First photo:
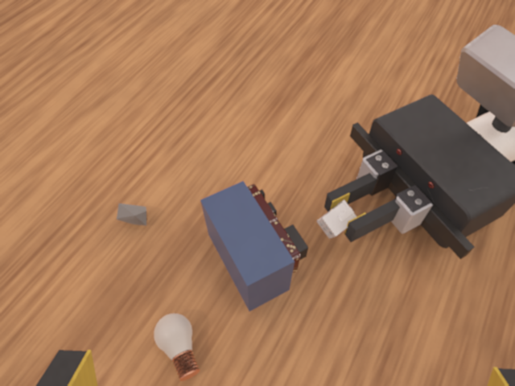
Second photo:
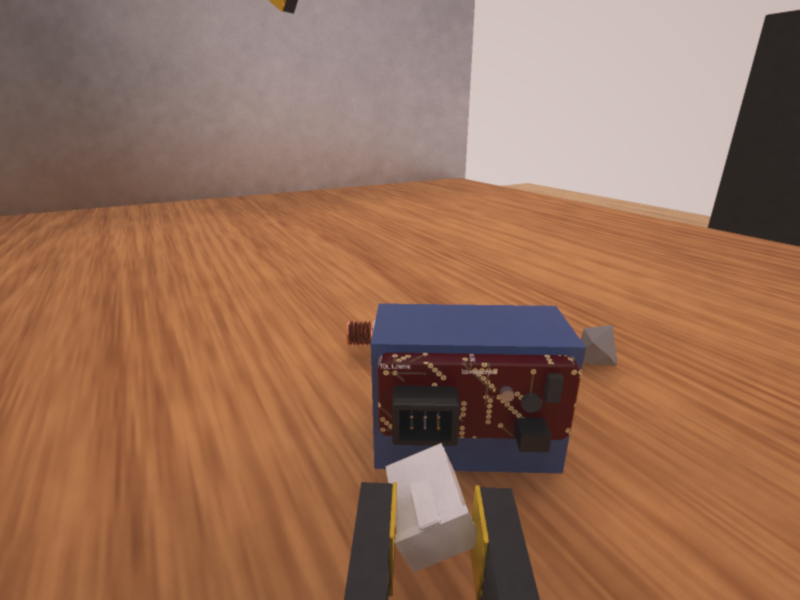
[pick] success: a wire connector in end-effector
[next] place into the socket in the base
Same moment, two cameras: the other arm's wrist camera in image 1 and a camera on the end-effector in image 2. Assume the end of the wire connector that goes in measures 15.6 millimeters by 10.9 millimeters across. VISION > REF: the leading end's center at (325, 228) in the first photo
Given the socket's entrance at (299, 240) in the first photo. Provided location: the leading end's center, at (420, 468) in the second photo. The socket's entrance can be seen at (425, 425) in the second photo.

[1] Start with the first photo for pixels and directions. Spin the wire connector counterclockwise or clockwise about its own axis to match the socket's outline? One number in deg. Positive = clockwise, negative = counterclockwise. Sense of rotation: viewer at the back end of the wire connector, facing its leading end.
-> 22
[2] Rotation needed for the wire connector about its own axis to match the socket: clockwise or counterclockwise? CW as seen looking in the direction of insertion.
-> Clockwise
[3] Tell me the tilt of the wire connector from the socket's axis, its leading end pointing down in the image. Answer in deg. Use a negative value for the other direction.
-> 10
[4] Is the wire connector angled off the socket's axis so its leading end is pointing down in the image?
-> Yes
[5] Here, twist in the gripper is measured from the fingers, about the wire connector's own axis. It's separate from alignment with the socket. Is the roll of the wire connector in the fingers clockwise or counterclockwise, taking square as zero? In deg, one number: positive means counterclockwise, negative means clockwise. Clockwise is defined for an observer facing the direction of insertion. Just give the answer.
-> 23
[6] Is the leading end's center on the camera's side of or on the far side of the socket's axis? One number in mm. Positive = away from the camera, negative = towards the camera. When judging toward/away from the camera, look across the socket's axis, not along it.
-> -2.7
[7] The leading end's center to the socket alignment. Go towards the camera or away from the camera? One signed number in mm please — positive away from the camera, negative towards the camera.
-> 2.7
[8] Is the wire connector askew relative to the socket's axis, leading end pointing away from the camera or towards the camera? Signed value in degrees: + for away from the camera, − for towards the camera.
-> -5
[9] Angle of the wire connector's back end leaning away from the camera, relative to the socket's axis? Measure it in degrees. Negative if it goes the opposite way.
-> 5
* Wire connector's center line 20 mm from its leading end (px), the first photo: (345, 213)
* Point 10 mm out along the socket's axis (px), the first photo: (312, 234)
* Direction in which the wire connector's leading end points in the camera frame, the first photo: [-0.78, 0.52, -0.36]
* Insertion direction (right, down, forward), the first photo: [-0.88, 0.40, -0.25]
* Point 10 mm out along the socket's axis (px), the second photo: (425, 448)
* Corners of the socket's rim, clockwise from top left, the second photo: (398, 409), (452, 410), (451, 441), (398, 440)
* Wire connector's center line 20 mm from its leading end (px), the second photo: (437, 534)
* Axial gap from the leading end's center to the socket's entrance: 20.0 mm
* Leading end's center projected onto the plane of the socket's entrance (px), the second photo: (419, 419)
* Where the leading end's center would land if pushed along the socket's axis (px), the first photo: (301, 241)
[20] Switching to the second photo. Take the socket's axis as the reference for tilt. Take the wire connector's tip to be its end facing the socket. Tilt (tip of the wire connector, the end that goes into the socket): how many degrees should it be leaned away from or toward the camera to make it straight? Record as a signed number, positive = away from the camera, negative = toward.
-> 2°
